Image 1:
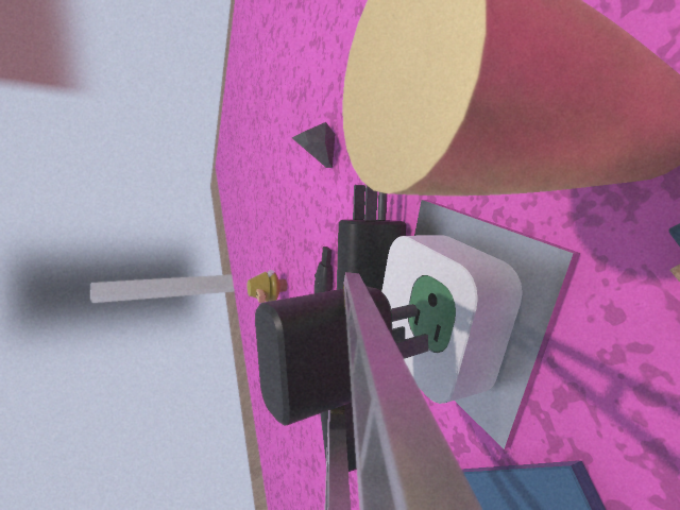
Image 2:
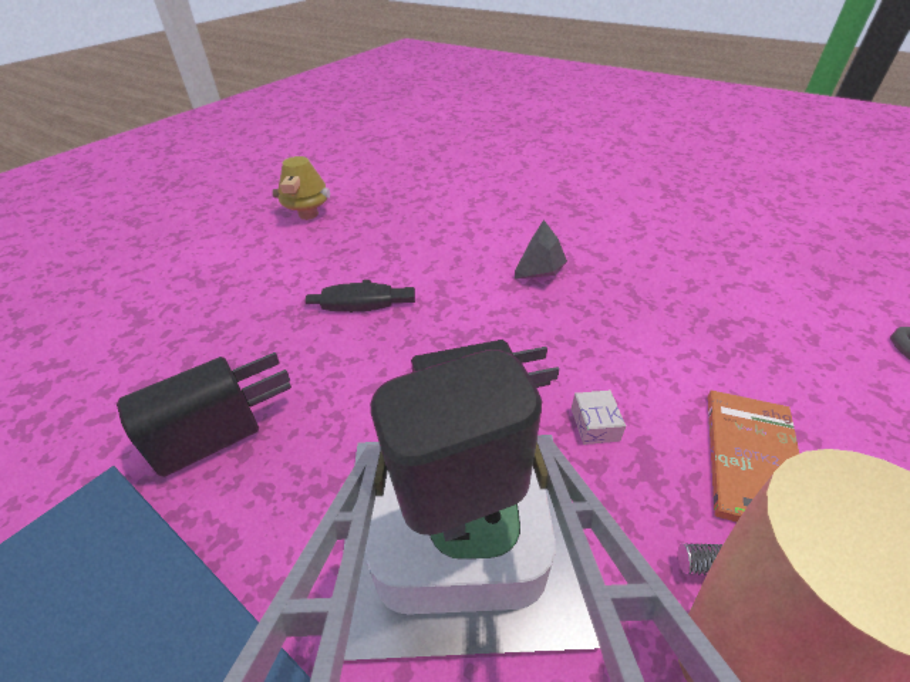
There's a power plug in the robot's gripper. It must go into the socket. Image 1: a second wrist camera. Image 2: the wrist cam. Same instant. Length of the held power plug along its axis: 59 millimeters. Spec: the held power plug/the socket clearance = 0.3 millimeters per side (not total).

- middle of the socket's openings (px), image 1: x=429, y=313
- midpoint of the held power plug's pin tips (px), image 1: x=415, y=324
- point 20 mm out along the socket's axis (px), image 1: x=386, y=319
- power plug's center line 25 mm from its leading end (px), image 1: x=361, y=339
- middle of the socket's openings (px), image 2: x=473, y=516
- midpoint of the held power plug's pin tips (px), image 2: x=463, y=510
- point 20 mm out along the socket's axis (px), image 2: x=474, y=483
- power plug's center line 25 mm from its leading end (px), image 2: x=460, y=472
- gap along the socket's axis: 7 mm
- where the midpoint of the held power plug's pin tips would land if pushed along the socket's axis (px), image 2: x=464, y=521
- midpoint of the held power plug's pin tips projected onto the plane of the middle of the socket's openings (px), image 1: x=430, y=322
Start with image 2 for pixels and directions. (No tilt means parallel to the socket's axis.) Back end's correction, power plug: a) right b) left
a
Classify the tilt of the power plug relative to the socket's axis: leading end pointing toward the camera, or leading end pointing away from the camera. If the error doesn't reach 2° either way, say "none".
away
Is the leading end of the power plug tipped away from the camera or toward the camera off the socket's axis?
away
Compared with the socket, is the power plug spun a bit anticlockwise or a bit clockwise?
anticlockwise
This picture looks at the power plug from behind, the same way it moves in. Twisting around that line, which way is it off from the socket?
Counterclockwise.
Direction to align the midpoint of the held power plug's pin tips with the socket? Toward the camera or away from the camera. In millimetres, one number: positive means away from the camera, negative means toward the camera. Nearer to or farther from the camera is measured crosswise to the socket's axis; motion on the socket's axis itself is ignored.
2
